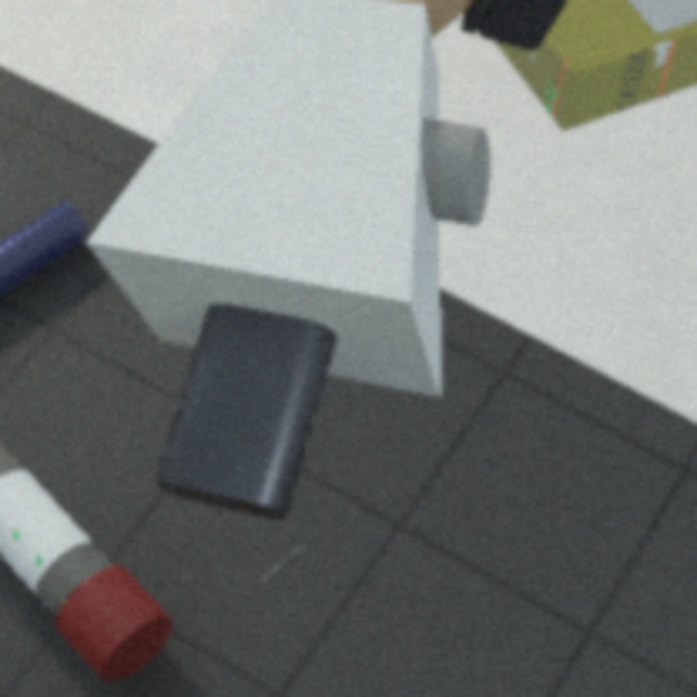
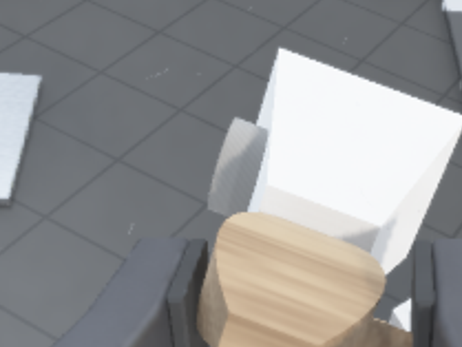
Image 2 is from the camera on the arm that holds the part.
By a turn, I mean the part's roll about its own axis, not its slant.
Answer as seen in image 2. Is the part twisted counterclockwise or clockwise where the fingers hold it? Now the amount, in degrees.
Clockwise, 19.7°
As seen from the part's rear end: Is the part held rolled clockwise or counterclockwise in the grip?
Clockwise
